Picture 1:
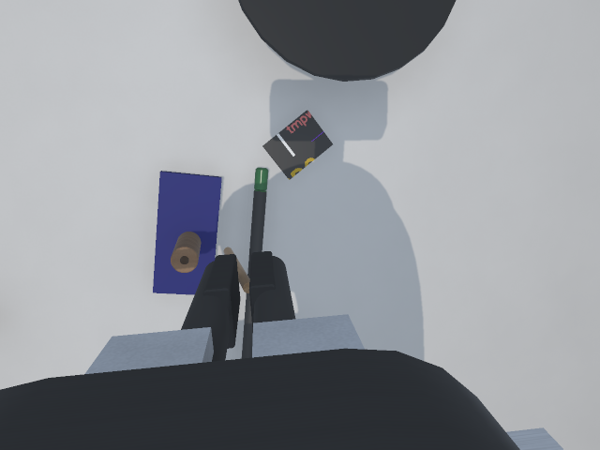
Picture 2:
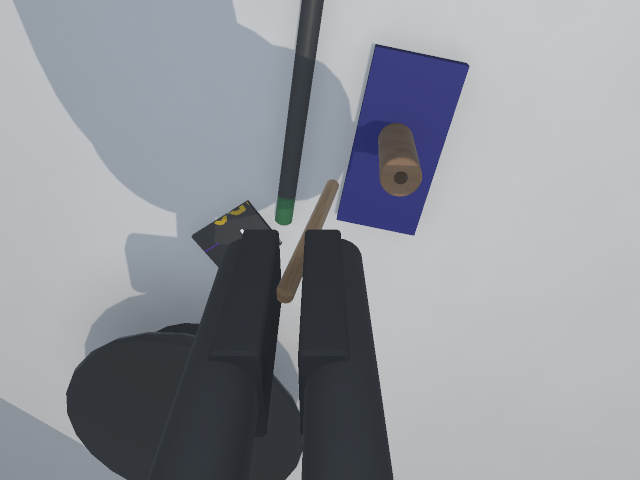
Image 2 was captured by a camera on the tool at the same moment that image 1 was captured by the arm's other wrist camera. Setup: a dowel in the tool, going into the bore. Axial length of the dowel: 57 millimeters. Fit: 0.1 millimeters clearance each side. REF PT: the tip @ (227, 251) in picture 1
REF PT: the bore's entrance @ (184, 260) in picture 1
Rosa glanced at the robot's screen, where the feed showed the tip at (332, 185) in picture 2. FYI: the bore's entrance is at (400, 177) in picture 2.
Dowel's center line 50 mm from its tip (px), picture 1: (245, 282)
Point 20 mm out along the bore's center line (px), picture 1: (181, 272)
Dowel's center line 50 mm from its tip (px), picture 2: (292, 277)
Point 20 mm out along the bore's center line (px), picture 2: (404, 206)
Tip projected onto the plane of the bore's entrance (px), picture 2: (332, 183)
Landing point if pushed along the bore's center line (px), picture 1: (227, 250)
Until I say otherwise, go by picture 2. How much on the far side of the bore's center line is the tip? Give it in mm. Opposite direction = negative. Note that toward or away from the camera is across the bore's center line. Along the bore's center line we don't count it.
2.0
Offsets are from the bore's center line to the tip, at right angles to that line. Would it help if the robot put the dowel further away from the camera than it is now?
No
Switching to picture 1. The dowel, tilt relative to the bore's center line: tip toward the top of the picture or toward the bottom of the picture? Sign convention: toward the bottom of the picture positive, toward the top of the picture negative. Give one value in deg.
1
